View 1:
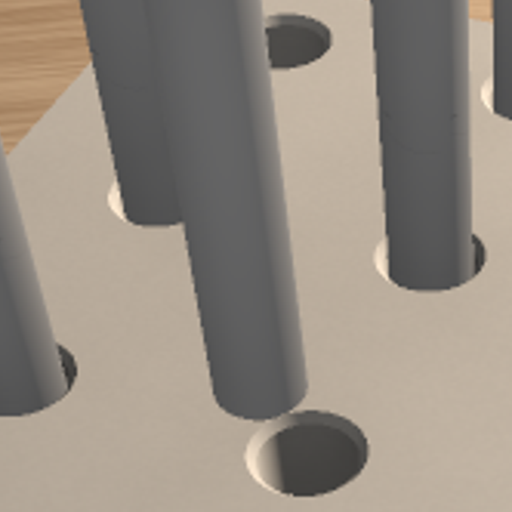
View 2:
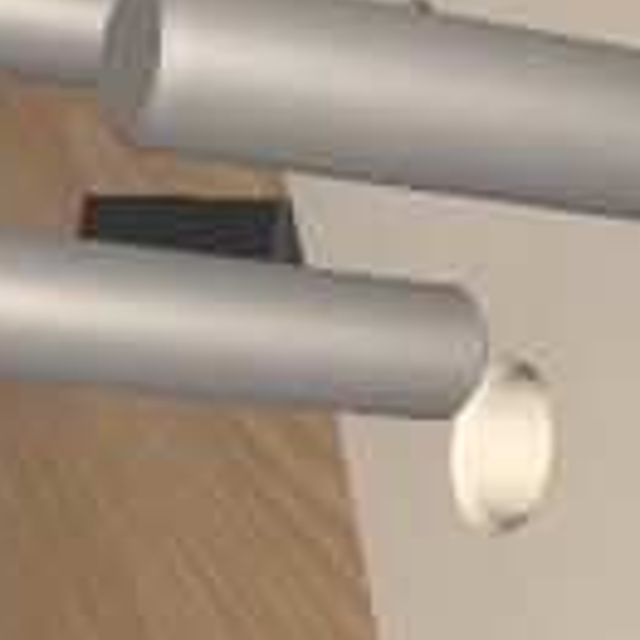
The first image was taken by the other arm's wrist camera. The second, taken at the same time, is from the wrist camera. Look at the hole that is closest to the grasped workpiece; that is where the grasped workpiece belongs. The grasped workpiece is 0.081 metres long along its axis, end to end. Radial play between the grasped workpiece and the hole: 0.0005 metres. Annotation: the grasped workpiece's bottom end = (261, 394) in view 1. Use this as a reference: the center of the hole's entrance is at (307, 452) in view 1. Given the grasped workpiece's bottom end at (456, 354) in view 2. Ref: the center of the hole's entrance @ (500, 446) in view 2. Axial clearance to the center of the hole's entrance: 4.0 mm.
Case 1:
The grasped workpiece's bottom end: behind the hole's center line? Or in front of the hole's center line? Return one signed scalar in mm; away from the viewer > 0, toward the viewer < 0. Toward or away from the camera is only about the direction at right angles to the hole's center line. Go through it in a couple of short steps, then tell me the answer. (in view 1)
View 1: tip at (261, 394), hole at (307, 452)
View 2: tip at (456, 354), hole at (500, 446)
Let g be the gap along the axis, d the offset away from view 1's camera, and s the offset to the right in view 1
s ≈ -3.8 mm
In view 1 it looks 6.3 mm out along the axis: 0.73 g + 0.68 d + 0.01 s = 6.3
In view 2 it looks 3.9 mm out along the axis: 0.82 g - 0.27 d - 0.51 s = 3.9
Solving: g = 4.0 mm, d = 5.0 mm
So: +5.0
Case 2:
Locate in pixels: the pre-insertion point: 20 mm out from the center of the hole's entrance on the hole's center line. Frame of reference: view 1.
(287, 294)
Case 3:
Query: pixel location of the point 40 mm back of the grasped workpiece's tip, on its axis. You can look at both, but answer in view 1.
(206, 26)
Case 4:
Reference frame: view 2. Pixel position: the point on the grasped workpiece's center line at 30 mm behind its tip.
(81, 313)
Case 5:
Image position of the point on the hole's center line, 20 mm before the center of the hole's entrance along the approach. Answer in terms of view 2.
(263, 425)
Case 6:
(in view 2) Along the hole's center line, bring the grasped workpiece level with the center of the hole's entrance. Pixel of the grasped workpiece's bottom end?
(500, 358)
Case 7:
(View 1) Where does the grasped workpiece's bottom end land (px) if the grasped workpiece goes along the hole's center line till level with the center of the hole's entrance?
(266, 423)
